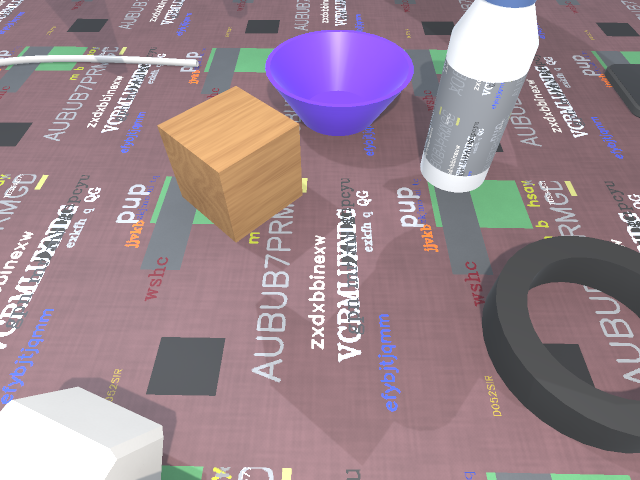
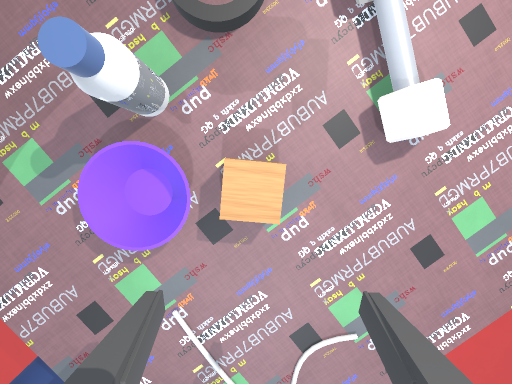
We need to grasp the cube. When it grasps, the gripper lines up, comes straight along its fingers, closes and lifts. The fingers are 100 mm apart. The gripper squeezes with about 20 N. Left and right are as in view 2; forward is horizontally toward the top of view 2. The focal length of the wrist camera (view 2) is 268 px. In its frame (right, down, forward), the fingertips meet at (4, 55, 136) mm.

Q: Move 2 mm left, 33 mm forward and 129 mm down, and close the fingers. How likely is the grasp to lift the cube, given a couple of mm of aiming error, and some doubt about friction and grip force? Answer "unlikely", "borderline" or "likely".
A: likely
